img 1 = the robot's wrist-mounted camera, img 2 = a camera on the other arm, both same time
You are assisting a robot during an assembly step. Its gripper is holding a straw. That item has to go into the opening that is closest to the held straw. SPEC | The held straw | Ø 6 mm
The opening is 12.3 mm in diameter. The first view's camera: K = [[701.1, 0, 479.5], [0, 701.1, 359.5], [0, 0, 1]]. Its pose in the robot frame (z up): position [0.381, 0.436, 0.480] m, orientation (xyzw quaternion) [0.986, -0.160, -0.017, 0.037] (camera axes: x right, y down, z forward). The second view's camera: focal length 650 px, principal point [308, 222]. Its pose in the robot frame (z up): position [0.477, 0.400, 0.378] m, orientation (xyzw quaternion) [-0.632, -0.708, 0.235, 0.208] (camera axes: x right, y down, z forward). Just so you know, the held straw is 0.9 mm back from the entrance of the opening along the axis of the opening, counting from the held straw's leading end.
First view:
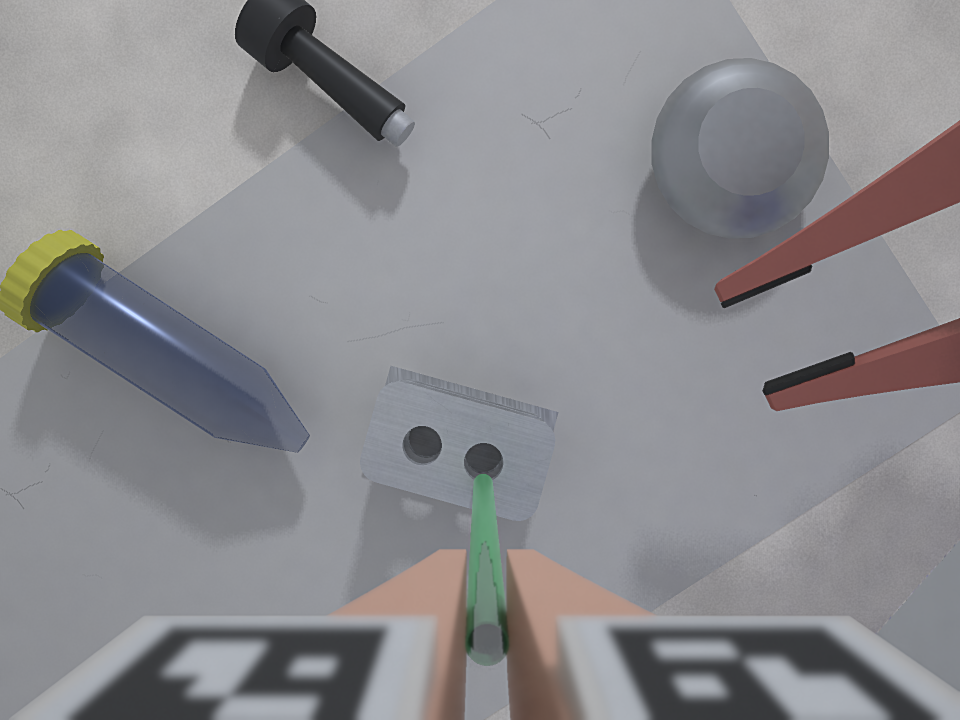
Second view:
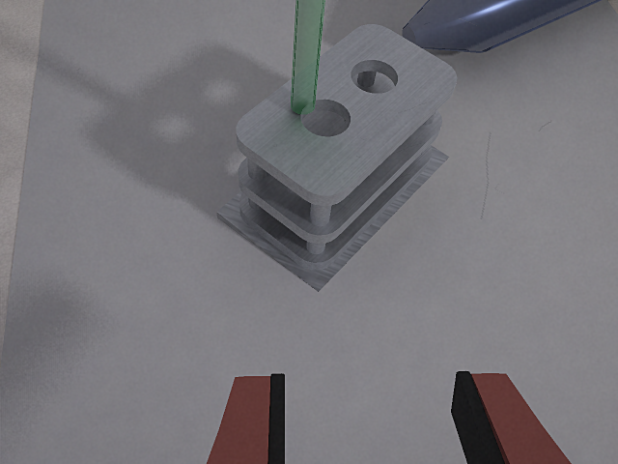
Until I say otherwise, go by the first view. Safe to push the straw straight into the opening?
Not yet. Shift the straw 6 mm toward the top of the picture. Then push it straight in.

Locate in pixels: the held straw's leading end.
[483, 483]

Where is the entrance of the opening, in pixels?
[483, 462]

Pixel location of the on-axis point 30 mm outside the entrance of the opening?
[484, 479]

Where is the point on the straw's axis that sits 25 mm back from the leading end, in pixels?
[483, 499]

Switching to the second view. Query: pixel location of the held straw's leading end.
[302, 105]

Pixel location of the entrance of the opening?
[325, 117]

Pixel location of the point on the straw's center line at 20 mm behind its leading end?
[307, 41]

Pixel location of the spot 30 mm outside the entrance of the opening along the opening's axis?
[337, 17]

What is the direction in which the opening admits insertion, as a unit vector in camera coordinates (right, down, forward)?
[-0.06, 0.55, 0.83]

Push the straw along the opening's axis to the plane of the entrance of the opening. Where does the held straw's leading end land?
[302, 108]

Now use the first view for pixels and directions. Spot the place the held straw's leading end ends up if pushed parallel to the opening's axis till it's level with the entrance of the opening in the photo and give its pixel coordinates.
[483, 483]

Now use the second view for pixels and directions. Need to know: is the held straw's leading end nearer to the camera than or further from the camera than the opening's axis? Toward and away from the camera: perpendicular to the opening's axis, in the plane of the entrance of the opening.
Further

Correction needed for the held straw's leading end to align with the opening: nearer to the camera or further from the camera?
Nearer

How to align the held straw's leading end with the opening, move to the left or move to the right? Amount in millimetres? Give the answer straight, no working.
6 mm right
